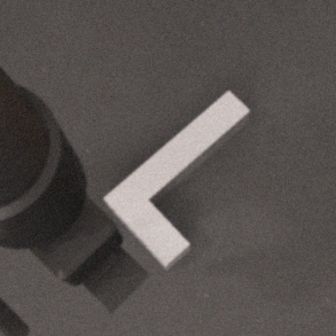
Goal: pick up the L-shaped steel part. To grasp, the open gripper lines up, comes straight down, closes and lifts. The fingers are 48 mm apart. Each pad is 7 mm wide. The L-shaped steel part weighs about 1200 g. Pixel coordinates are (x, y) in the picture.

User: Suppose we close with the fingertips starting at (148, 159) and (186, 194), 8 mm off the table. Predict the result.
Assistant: It's held firmly, and lifts cleanly.
